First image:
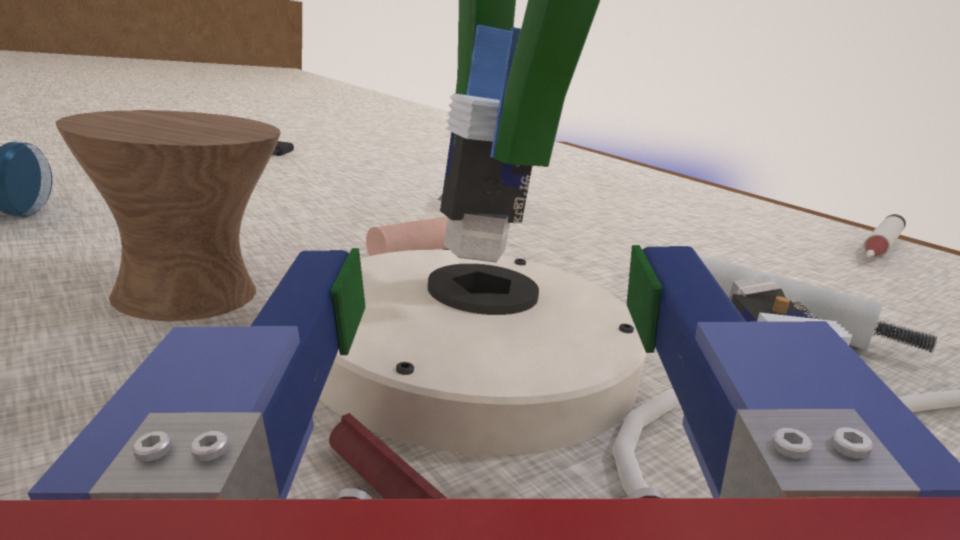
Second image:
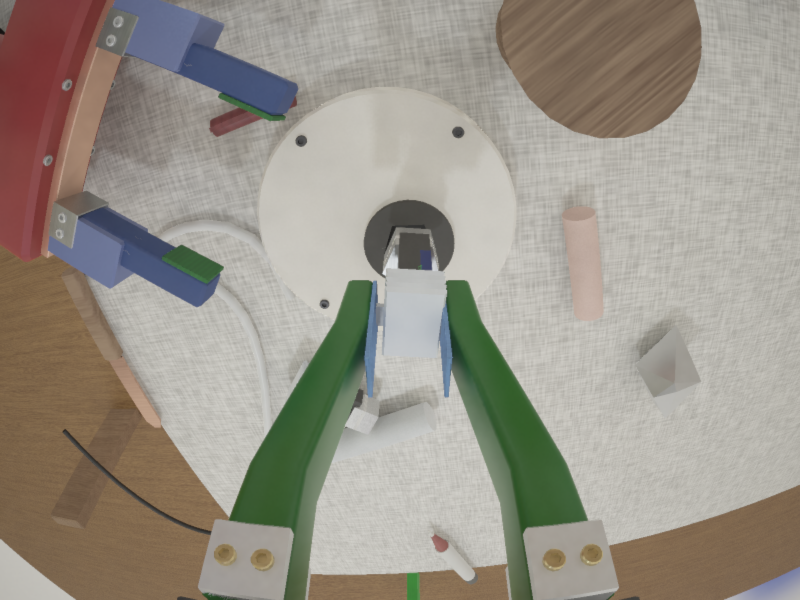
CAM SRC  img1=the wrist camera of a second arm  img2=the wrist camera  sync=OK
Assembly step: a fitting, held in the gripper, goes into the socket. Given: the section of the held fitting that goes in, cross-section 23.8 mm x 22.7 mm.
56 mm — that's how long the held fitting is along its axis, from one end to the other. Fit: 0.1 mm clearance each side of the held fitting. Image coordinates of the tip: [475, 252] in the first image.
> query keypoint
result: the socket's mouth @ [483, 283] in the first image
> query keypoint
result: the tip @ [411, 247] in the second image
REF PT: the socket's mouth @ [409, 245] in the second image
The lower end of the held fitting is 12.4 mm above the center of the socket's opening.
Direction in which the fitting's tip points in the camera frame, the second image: [0.00, -0.59, 0.81]
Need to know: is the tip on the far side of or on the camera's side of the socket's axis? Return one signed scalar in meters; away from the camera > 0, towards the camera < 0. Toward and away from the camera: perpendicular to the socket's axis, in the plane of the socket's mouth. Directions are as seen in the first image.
-0.0012
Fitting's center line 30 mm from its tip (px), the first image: [488, 174]
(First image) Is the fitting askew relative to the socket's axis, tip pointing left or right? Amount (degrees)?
Left, 3 deg
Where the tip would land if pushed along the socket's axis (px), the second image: [411, 236]
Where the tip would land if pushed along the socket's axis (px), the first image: [471, 282]
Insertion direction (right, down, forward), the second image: [0.01, -0.53, 0.85]
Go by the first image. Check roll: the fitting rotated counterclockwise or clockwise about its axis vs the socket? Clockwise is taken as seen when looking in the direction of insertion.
Clockwise
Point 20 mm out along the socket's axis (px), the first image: [489, 233]
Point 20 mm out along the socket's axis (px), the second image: [408, 264]
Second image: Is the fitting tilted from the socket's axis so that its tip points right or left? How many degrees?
0 deg
